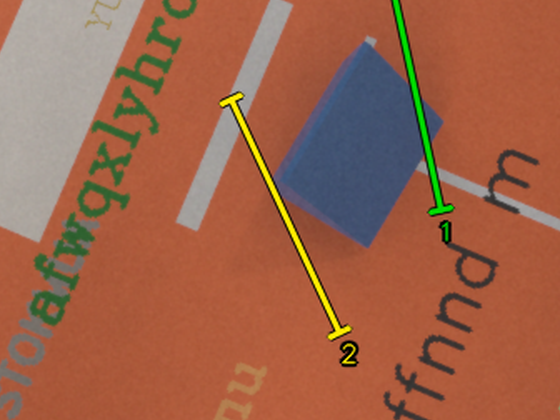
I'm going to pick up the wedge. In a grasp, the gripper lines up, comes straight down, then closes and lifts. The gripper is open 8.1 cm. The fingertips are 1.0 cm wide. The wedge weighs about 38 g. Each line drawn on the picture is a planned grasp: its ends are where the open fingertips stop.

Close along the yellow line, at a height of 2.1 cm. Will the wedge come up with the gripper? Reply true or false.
false
